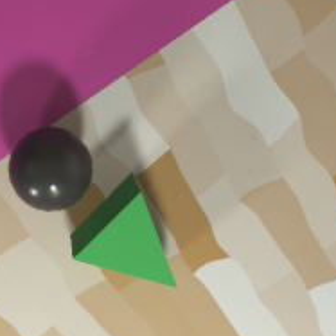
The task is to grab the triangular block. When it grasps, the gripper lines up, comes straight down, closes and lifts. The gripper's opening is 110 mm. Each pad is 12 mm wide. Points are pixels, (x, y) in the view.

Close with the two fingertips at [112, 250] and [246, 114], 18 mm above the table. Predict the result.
A finger hits the triangular block on the way in.
